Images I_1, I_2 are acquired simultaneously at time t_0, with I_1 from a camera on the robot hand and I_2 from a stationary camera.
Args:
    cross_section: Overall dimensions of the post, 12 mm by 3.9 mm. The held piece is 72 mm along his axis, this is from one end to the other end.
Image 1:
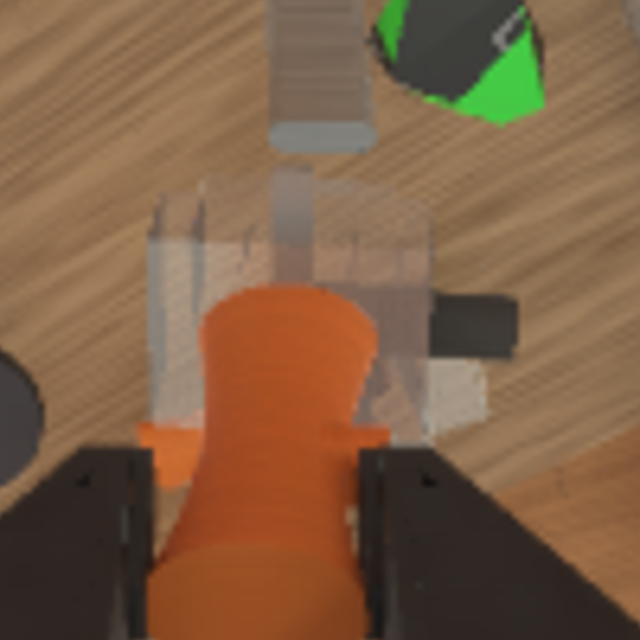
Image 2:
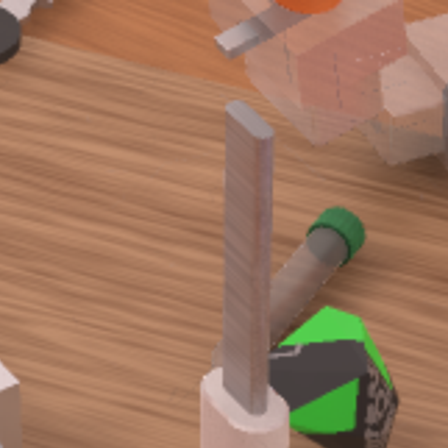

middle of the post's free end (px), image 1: [322, 137]
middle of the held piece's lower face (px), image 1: [301, 235]
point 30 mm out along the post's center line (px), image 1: [332, 296]
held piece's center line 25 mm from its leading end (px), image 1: [288, 334]
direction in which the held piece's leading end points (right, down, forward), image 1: [0.07, -0.55, 0.83]
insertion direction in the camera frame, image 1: [0.00, -0.69, 0.72]
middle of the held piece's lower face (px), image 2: [315, 93]
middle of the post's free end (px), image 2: [249, 119]
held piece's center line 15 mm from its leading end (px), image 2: [307, 29]
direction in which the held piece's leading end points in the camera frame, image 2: [0.13, 0.57, 0.81]
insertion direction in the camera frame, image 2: [0.01, 0.70, 0.72]
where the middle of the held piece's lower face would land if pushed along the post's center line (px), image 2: [314, 104]
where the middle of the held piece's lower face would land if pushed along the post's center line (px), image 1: [300, 224]
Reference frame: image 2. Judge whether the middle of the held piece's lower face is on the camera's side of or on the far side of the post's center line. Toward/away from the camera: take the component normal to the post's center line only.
far side
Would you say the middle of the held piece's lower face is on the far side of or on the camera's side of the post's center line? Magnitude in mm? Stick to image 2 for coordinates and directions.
5 mm to the far side
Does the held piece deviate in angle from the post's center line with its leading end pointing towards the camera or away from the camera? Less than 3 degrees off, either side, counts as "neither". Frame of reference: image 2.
away
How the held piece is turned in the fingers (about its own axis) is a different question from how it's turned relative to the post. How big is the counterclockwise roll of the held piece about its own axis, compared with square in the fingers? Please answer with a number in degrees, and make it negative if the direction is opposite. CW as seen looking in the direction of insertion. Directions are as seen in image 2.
0
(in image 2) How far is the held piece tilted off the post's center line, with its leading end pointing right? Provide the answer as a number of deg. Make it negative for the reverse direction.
6
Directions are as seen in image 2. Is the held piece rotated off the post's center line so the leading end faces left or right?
right
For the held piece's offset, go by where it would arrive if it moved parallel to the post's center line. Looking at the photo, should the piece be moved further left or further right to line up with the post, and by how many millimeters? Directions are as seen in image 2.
Further left, 11 mm
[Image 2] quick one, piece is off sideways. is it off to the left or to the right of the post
to the right
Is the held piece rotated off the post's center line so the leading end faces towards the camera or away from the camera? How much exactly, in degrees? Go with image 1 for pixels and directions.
11 degrees away
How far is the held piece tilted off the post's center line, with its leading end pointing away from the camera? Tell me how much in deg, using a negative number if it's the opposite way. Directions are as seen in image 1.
11
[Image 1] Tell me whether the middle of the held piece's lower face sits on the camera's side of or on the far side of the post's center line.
far side
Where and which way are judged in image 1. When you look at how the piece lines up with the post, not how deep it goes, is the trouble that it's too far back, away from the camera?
Yes
